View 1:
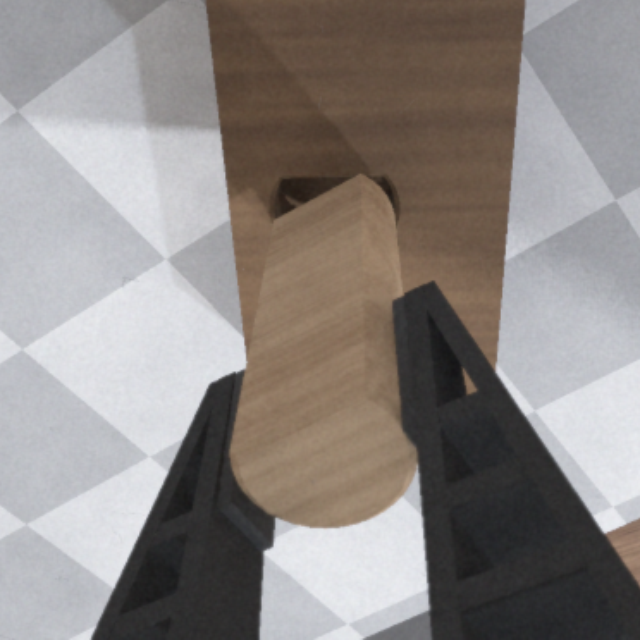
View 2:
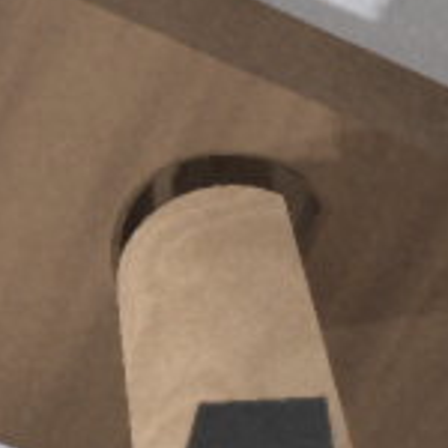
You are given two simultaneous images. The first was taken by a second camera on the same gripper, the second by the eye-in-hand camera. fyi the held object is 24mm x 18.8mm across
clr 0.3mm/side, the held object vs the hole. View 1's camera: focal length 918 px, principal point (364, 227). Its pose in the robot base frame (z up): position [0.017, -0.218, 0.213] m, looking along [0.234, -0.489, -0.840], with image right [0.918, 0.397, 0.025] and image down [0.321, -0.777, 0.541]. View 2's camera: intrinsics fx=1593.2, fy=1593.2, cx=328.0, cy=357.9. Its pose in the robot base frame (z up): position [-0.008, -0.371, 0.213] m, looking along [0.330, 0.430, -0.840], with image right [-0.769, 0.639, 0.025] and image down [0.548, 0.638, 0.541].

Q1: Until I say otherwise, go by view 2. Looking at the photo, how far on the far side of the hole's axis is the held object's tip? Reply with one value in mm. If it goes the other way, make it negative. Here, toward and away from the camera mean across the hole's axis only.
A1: -0.1
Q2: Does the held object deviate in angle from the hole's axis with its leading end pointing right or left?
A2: left
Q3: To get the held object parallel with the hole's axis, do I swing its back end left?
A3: yes
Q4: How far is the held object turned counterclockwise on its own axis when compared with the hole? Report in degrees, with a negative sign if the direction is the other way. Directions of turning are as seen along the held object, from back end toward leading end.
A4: 28
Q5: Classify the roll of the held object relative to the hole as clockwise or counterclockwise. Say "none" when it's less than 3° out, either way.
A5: counterclockwise
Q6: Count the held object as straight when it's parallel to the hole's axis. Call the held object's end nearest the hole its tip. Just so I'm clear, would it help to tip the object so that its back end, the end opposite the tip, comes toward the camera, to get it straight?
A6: Yes
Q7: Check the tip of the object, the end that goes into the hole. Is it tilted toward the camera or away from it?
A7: Toward the camera
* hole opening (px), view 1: (334, 210)
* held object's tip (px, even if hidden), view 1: (334, 222)
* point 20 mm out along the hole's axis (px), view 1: (334, 267)
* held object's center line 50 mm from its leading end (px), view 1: (328, 360)
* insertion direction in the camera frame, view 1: [-0.03, -0.54, 0.84]
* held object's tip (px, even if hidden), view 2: (225, 275)
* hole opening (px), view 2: (228, 257)
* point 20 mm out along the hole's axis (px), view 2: (222, 352)
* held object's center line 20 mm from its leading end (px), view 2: (246, 382)
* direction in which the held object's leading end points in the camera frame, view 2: [-0.16, -0.58, 0.80]
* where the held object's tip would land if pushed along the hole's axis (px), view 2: (226, 256)
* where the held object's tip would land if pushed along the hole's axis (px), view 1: (334, 211)
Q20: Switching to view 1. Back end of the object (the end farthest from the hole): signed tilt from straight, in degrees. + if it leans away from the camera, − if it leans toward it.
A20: -8°
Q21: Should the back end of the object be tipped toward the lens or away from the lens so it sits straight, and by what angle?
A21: Away from the lens, 8°
